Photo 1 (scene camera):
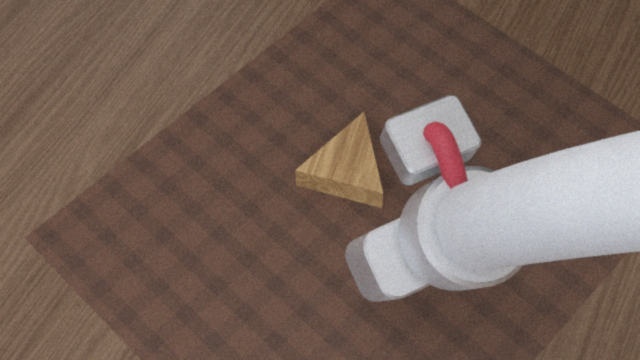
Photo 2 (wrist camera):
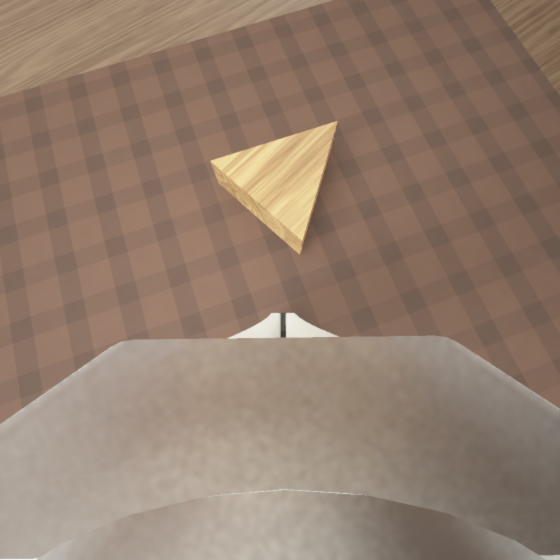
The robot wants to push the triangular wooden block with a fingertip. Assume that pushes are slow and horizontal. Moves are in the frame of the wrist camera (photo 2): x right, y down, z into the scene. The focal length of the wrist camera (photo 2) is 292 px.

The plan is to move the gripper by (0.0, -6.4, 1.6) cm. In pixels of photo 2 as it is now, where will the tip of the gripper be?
(282, 217)

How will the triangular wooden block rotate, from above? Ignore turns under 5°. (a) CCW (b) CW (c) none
a
